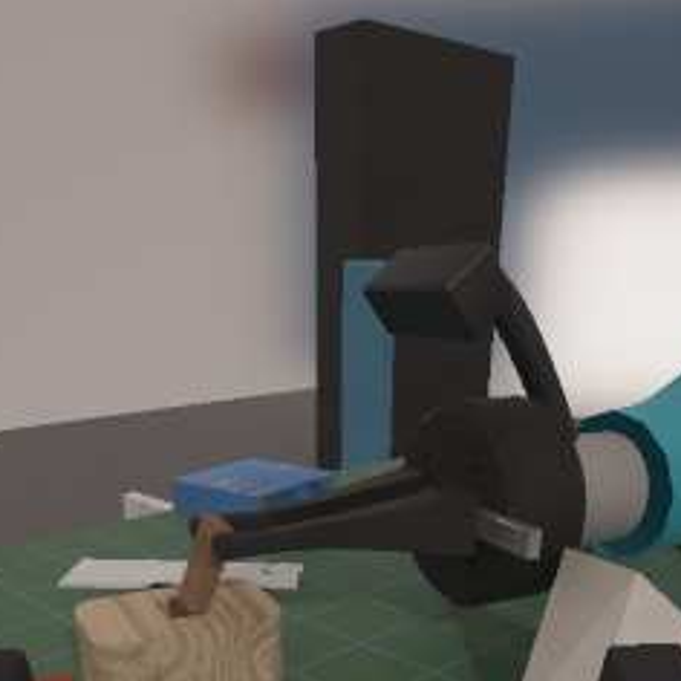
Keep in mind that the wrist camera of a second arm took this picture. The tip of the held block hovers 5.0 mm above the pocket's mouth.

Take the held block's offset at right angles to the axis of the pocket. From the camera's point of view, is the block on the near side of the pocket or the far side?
The near side.
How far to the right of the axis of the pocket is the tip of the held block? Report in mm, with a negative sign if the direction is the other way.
5.7
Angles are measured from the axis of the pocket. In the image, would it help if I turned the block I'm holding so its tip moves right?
Yes
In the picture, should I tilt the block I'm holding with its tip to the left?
No
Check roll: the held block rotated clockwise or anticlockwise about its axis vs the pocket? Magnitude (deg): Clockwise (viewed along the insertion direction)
Can't tell exactly from this view: somewhere between 20 degrees clockwise and 12 degrees anticlockwise. A closer look or another angle would help.
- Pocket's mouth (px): (176, 607)
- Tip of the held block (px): (192, 606)
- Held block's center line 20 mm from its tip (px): (207, 555)
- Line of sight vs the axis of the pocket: 68 degrees
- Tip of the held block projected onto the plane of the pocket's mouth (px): (192, 619)
